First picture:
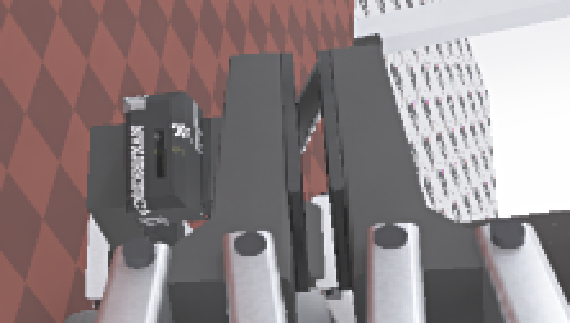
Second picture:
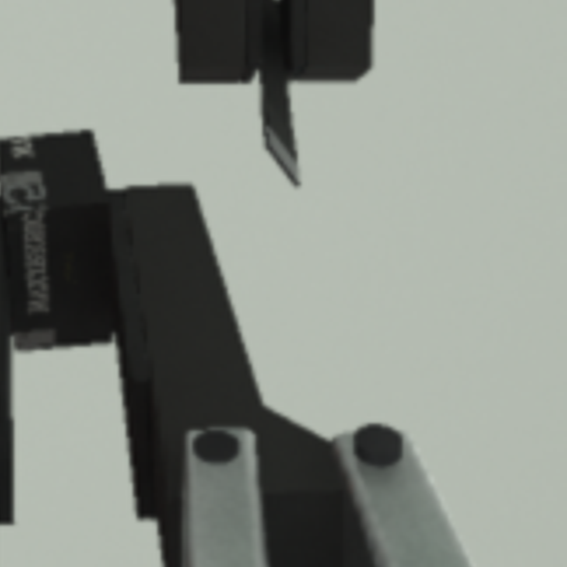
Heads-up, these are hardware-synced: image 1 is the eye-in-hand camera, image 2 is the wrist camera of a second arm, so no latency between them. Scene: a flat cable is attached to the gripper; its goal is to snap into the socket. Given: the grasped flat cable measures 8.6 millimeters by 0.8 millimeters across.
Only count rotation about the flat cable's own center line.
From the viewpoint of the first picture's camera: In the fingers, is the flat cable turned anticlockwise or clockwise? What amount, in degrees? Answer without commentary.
clockwise, 30.8°
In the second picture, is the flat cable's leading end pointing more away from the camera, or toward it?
toward
